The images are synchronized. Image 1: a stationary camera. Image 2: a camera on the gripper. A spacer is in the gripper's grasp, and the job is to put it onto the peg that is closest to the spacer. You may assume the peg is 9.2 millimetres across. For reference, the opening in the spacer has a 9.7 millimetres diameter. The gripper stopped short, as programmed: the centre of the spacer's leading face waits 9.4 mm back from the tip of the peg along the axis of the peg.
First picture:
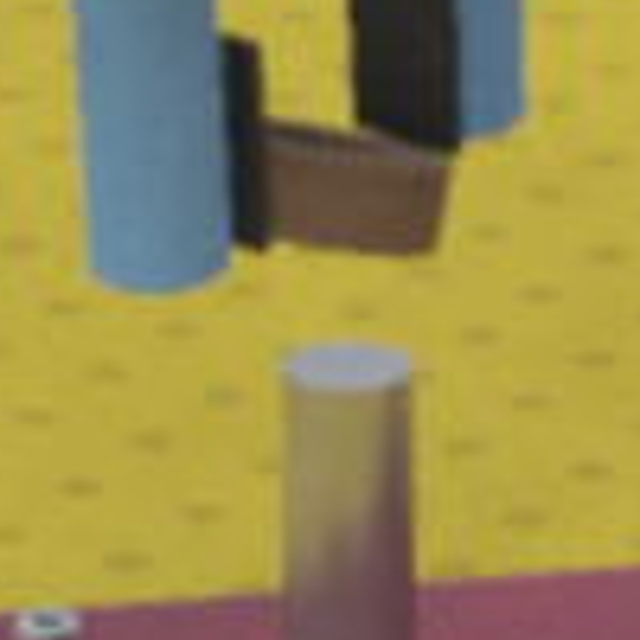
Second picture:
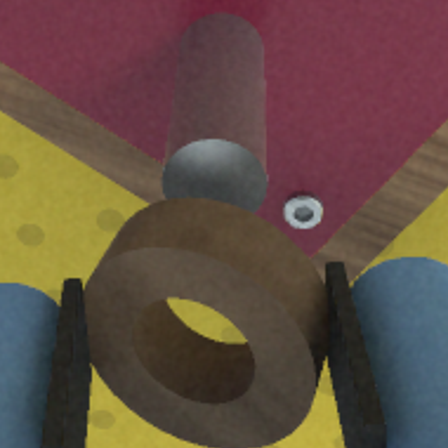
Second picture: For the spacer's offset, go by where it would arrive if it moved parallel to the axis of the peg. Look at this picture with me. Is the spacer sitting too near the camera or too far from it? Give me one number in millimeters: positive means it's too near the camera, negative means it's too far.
-3.4 mm
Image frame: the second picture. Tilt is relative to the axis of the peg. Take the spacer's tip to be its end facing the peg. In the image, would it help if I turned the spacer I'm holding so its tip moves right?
No
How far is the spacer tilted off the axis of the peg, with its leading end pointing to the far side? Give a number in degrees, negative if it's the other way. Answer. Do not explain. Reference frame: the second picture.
-1
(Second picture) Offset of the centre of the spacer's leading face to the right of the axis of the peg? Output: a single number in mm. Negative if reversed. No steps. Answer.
0.8
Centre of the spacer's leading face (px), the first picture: x=303, y=227
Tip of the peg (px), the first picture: x=347, y=365
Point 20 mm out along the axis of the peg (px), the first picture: x=345, y=89
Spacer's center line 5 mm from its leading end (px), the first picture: x=317, y=156
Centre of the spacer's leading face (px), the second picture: x=217, y=294
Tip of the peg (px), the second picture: x=214, y=184
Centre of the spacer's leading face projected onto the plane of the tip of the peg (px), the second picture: x=221, y=217
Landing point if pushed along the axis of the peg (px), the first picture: x=305, y=355
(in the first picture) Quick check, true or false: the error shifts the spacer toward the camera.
False
